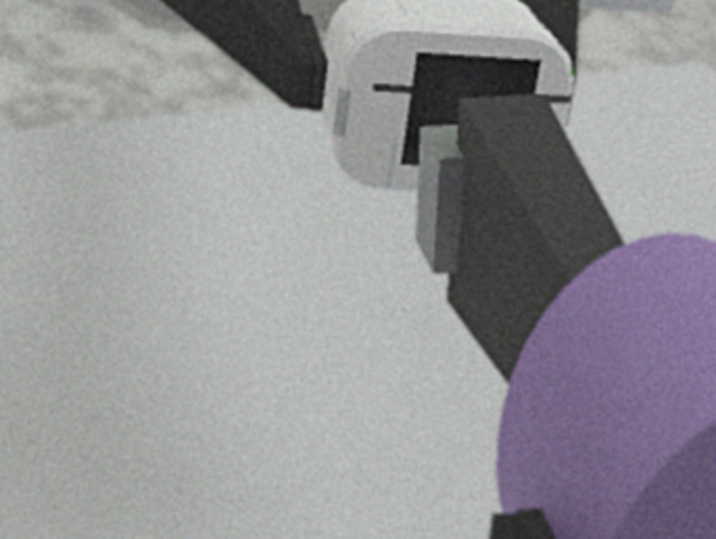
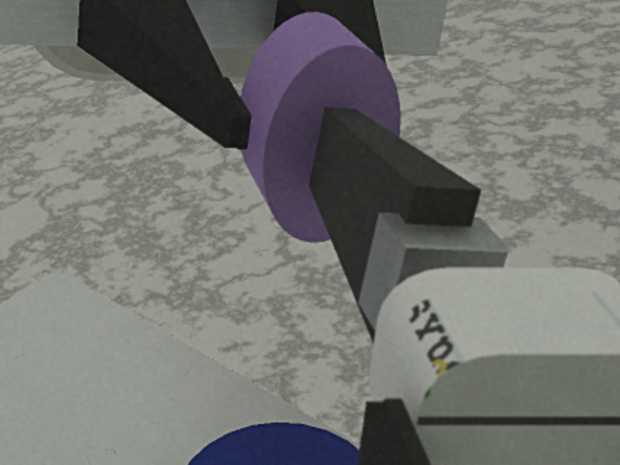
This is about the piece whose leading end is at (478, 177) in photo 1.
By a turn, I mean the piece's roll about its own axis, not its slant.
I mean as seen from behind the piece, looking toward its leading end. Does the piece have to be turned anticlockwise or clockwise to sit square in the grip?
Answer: clockwise

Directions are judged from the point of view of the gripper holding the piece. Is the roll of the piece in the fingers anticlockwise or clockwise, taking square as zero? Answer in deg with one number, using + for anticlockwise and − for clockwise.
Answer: 2

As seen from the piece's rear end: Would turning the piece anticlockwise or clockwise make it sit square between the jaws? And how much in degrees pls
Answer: clockwise, 2 degrees
